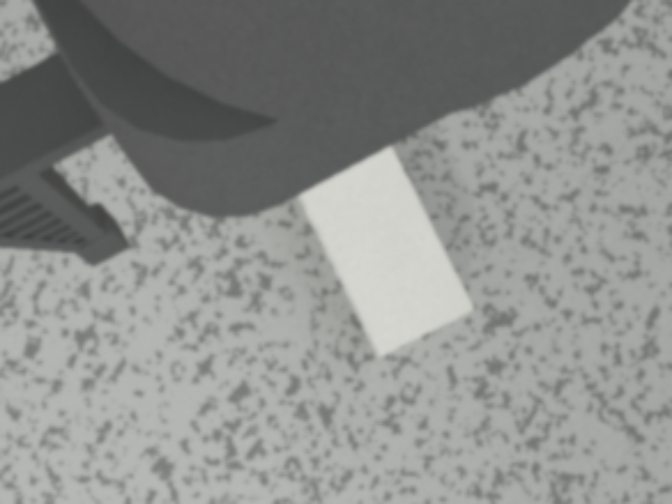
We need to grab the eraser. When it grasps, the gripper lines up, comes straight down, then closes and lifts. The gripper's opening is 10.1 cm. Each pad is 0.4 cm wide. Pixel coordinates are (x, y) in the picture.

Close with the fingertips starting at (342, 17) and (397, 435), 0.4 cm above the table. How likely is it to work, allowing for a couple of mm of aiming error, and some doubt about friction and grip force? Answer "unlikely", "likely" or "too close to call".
likely
